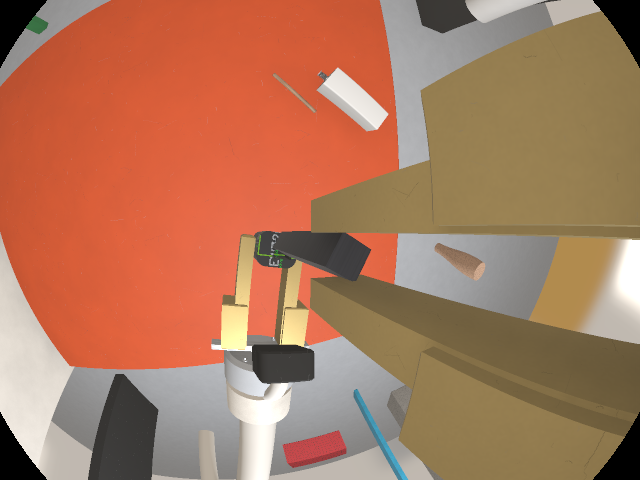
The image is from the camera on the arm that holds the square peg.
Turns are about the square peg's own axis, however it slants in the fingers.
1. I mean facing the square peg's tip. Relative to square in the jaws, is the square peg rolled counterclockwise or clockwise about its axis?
counterclockwise
